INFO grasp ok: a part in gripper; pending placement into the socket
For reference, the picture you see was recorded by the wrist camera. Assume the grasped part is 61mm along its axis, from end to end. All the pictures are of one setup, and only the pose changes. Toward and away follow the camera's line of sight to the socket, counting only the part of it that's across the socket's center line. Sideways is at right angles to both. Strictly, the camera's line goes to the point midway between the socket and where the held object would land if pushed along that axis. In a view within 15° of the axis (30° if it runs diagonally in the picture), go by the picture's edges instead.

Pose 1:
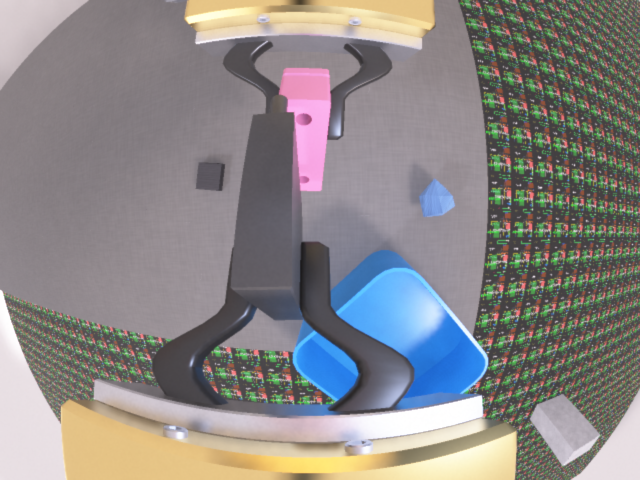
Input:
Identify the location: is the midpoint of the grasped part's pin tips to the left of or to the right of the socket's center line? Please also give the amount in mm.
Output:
7.6 mm left
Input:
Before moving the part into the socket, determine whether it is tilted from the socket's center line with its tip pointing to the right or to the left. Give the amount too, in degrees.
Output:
2 degrees left
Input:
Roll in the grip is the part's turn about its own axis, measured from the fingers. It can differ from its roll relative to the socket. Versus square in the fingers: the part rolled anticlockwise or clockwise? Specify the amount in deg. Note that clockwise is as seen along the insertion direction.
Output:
0 degrees
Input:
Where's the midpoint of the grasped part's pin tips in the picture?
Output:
(284, 138)
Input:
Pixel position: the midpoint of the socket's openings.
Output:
(303, 153)

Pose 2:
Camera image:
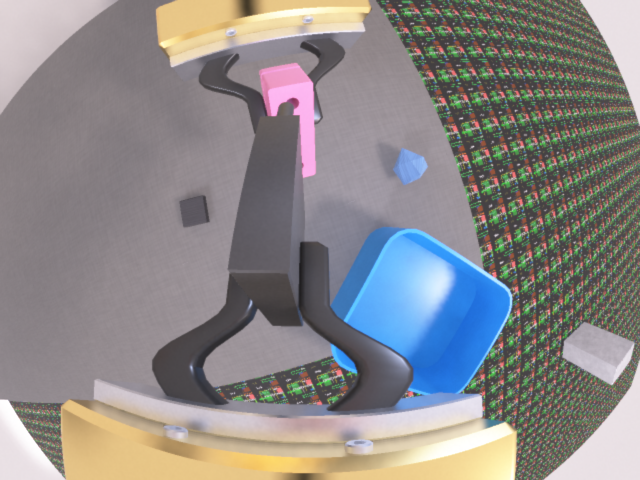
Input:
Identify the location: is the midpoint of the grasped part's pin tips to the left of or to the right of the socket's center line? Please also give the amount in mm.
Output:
3.5 mm left
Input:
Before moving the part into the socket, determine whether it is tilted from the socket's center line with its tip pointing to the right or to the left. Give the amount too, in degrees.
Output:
18 degrees right
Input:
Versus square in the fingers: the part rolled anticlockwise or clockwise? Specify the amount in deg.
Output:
0 degrees
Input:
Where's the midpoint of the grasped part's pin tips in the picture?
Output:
(289, 146)
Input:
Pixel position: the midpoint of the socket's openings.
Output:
(295, 138)

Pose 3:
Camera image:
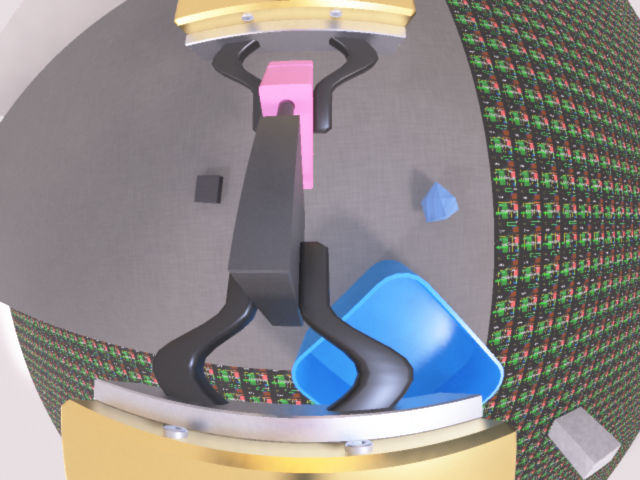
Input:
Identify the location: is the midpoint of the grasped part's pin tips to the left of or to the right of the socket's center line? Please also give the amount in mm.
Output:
0.0 mm
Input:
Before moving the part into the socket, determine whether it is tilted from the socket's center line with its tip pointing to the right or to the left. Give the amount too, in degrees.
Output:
0 degrees
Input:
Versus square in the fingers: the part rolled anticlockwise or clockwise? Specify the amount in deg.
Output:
0 degrees
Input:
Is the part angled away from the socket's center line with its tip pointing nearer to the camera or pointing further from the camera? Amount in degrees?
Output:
0 degrees
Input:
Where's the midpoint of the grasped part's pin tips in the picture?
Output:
(289, 146)
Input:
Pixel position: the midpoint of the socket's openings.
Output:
(289, 144)

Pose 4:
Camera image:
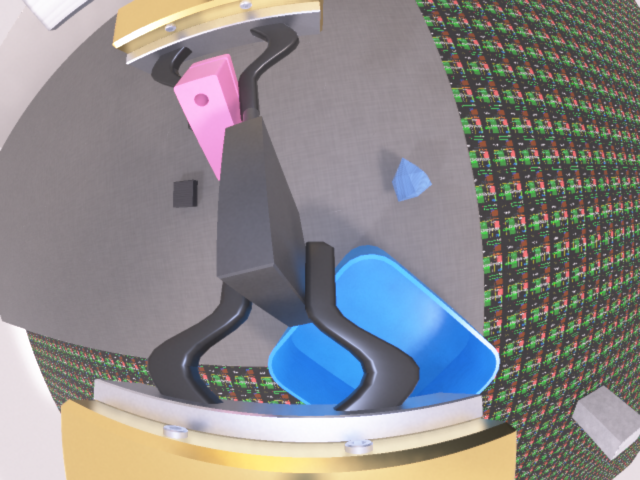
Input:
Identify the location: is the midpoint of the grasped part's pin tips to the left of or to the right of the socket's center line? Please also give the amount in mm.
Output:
20.7 mm right
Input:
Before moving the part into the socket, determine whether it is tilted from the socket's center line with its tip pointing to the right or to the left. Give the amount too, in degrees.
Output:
6 degrees left
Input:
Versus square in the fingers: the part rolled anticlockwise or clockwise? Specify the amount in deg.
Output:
10 degrees anticlockwise
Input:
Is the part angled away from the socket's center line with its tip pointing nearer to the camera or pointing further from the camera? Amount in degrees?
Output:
3 degrees further
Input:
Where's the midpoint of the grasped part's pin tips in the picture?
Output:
(266, 150)
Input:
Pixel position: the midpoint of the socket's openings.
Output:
(216, 135)

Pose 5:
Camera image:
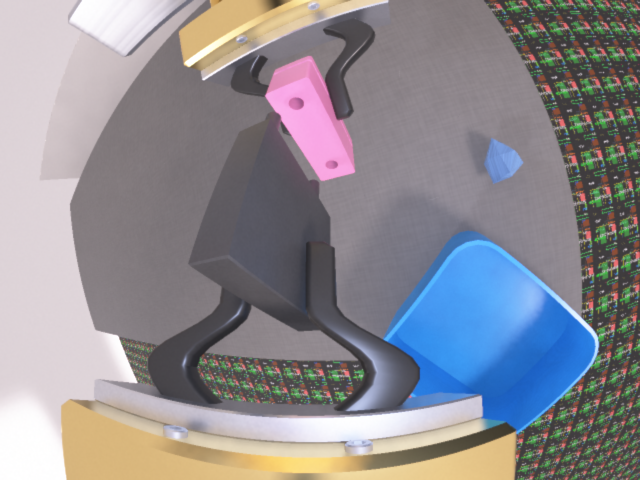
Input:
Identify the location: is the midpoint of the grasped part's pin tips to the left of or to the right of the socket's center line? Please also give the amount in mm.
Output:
7.4 mm left
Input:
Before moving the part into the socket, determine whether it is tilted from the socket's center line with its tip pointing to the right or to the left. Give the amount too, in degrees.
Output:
2 degrees right
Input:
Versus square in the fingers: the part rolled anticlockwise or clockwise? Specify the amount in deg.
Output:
23 degrees anticlockwise
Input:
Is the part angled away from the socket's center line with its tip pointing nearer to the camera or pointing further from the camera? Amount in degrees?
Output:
5 degrees further
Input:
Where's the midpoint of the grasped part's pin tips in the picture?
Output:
(295, 153)
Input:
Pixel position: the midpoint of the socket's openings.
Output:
(315, 136)

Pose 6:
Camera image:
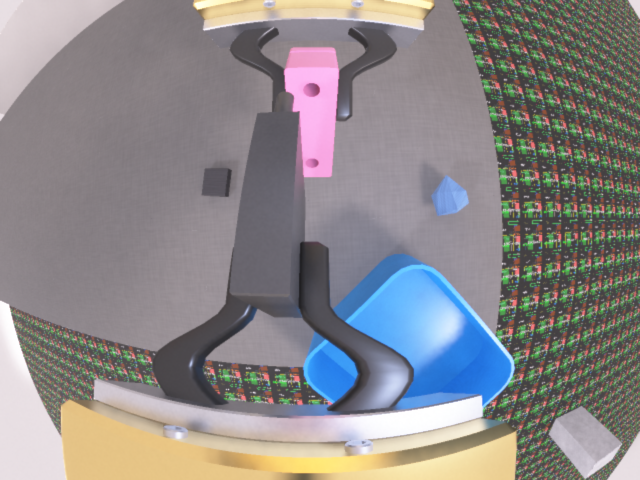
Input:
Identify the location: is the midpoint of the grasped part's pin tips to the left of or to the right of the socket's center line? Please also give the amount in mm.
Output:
8.0 mm left
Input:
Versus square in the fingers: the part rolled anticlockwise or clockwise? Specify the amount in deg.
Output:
0 degrees
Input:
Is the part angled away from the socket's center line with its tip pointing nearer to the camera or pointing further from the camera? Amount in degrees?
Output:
8 degrees nearer
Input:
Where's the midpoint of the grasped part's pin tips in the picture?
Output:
(289, 134)
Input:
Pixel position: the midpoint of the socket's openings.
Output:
(311, 130)

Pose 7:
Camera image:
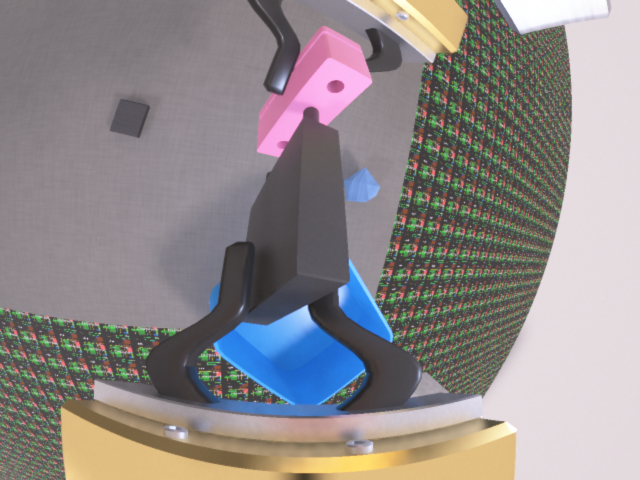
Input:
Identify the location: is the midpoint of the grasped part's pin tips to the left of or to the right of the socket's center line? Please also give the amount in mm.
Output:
6.5 mm left
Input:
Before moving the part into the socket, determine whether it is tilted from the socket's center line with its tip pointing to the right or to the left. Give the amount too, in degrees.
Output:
4 degrees right
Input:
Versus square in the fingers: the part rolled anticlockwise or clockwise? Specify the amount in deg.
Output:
28 degrees clockwise
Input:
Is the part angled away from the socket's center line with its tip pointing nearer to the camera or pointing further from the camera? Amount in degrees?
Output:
13 degrees further
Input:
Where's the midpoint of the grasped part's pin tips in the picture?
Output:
(289, 146)
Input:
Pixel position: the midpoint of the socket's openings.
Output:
(306, 118)
